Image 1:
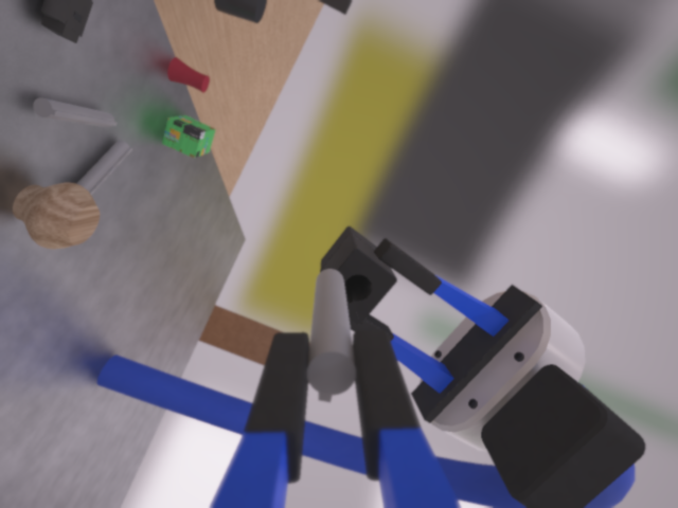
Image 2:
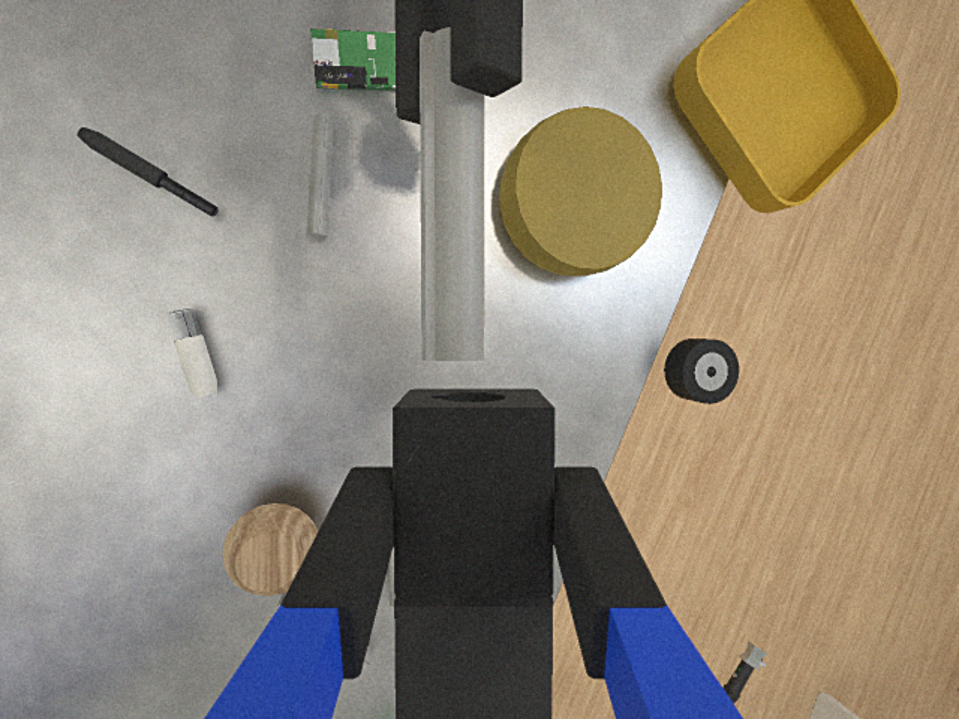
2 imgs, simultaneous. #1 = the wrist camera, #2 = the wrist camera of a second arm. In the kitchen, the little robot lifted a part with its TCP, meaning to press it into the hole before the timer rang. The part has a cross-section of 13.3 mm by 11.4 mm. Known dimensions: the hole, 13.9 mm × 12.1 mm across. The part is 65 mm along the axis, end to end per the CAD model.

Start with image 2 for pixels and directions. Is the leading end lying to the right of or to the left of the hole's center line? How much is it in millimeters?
3.2 mm left
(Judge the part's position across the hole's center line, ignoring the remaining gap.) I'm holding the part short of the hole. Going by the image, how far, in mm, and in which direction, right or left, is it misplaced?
3.2 mm, left
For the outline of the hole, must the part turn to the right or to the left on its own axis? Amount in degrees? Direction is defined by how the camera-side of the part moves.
24.1 degrees left
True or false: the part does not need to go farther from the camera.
True
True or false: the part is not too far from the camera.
False
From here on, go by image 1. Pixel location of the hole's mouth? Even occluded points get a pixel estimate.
(357, 288)
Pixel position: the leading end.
(329, 282)
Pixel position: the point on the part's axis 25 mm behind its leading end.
(330, 306)
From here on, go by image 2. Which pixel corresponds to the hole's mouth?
(473, 396)
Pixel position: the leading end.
(457, 359)
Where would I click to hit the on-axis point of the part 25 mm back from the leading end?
(457, 240)
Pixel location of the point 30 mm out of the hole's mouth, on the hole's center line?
(473, 235)
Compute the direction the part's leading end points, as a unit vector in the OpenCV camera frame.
[0.00, 1.00, 0.06]
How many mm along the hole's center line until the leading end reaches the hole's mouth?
6.2 mm
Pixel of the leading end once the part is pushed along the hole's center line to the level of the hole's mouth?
(457, 388)
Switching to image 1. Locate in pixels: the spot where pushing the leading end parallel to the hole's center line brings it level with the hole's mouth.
(329, 277)
